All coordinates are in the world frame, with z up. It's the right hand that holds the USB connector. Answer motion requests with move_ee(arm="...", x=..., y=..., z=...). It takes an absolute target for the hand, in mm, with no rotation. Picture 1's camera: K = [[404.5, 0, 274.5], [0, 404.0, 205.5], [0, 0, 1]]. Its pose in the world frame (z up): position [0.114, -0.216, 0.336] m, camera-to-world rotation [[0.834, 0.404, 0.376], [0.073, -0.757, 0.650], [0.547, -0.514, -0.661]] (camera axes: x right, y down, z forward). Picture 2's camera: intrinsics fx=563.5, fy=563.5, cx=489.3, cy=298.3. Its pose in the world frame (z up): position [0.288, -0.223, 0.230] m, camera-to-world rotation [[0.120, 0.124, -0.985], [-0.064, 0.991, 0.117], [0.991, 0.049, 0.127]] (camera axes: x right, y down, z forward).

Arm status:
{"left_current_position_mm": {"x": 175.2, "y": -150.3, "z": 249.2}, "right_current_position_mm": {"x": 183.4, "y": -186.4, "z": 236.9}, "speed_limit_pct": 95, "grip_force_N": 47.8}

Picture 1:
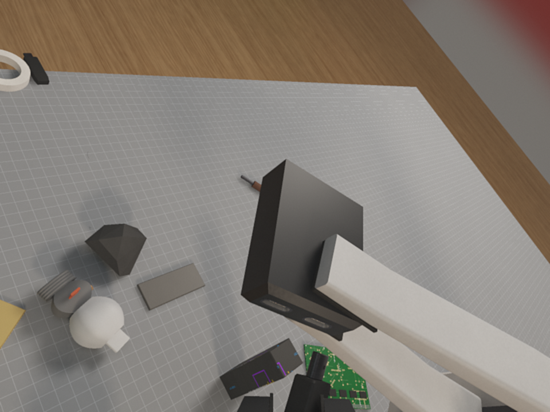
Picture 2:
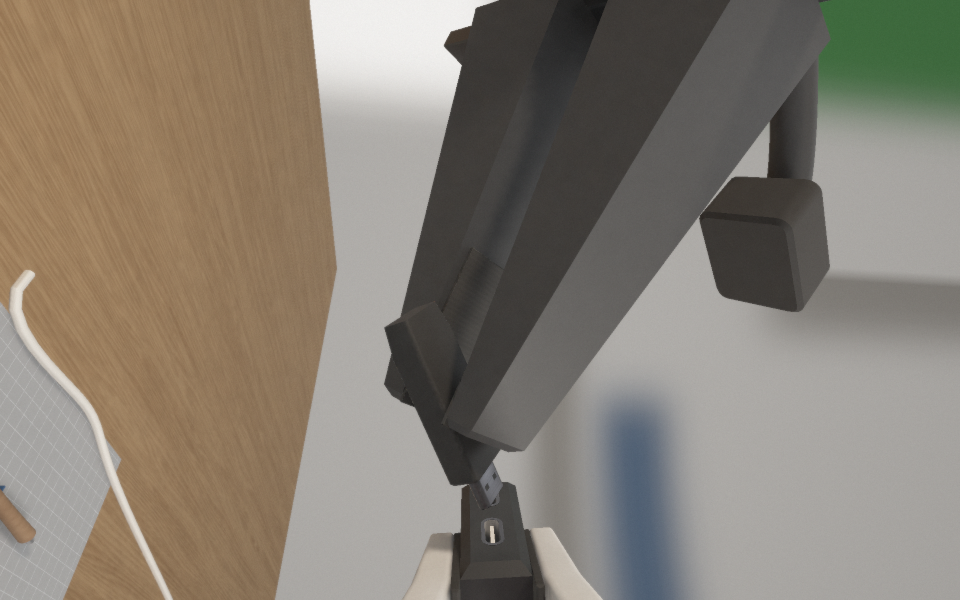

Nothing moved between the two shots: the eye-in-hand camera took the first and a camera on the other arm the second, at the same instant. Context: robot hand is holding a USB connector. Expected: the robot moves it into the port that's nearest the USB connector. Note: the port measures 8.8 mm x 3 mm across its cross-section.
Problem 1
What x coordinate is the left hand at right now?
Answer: 175.2
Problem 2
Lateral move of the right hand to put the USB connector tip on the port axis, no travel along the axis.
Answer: move_ee(arm="right", x=181.3, y=-186.4, z=237.0)
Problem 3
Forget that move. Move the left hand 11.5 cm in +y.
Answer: move_ee(arm="left", x=175.2, y=-35.3, z=249.2)
